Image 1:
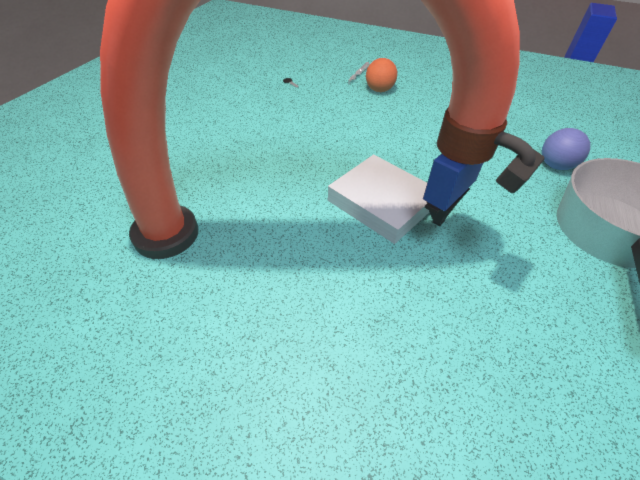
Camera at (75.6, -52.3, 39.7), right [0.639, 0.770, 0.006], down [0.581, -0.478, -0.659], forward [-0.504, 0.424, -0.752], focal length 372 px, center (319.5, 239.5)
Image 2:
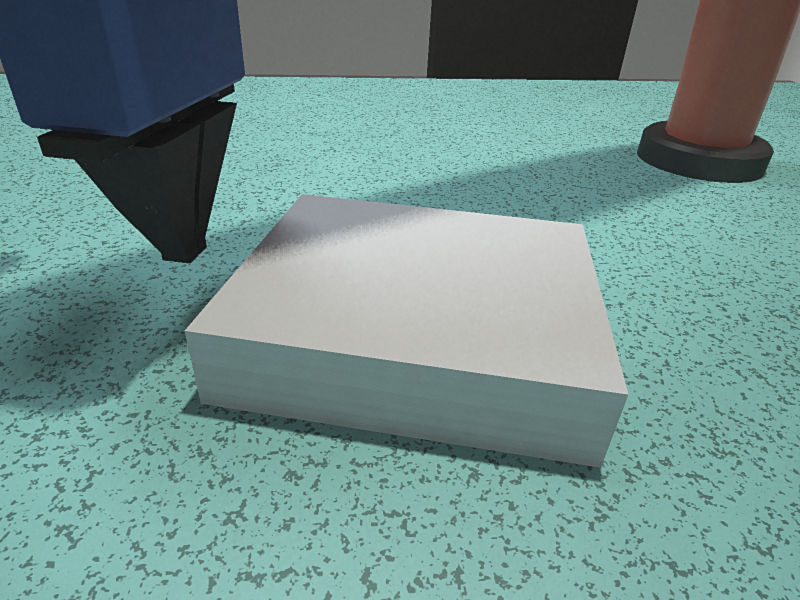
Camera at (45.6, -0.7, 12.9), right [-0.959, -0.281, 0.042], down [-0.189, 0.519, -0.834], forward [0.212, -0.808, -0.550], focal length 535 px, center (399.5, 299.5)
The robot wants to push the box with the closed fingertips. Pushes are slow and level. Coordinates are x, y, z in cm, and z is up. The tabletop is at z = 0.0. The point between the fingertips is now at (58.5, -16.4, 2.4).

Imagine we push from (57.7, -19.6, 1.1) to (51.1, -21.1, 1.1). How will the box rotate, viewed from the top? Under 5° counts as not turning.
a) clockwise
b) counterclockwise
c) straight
a
